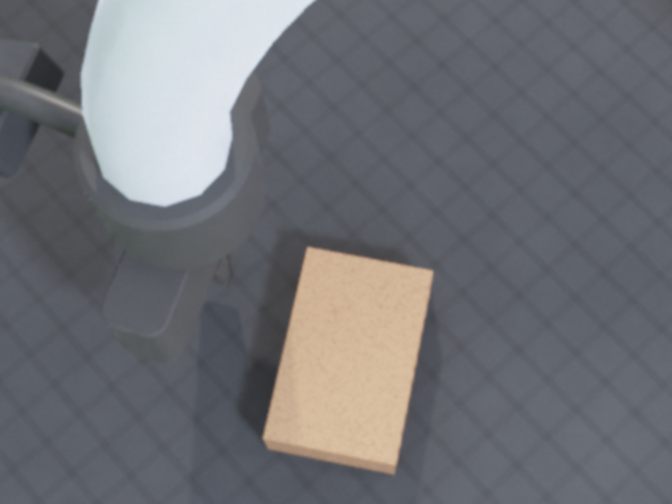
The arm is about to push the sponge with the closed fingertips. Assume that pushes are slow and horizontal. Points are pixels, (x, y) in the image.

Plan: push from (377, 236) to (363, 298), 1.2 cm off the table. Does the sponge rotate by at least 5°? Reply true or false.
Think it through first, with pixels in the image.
In the image, it goes mostly down.
The center of mass is at (350, 359).
The push's line passes through the center of mass.
Pushing down, through the center of mass, slides it with almost no turn.
Answer: false
